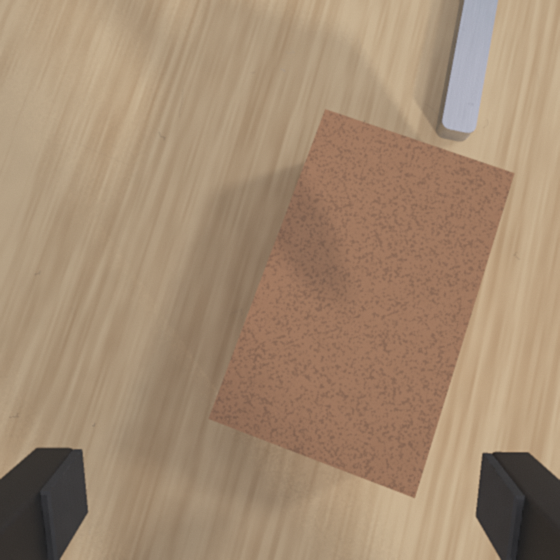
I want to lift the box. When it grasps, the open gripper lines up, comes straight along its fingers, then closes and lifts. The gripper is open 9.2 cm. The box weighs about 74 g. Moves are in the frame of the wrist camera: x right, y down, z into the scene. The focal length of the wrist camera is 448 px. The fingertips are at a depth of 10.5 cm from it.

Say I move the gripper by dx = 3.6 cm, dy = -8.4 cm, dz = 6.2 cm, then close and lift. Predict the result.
It's held firmly, and lifts cleanly.
